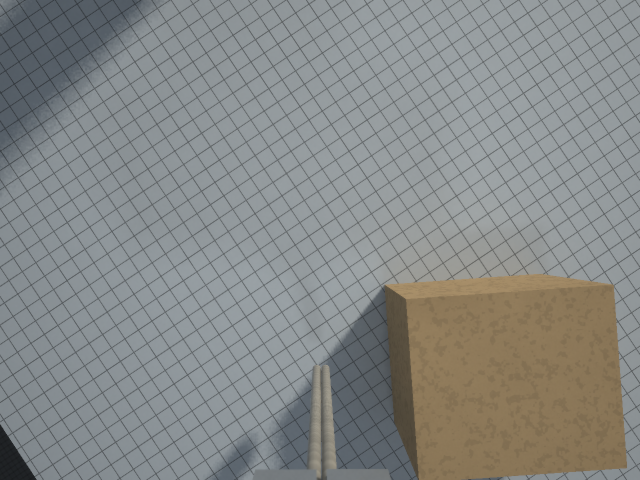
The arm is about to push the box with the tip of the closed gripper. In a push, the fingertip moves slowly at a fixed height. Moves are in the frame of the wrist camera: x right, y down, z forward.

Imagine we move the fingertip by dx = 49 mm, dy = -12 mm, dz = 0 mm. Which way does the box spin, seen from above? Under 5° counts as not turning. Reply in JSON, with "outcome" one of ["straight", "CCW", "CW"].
{"outcome": "CW"}

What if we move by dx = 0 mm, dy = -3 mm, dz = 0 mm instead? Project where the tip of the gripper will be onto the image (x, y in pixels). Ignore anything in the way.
(321, 370)

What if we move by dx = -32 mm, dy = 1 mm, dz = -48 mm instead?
(214, 443)

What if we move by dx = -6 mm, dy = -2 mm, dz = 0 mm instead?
(307, 372)

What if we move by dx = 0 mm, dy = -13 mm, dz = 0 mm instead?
(321, 348)

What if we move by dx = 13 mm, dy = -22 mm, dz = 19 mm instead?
(347, 317)
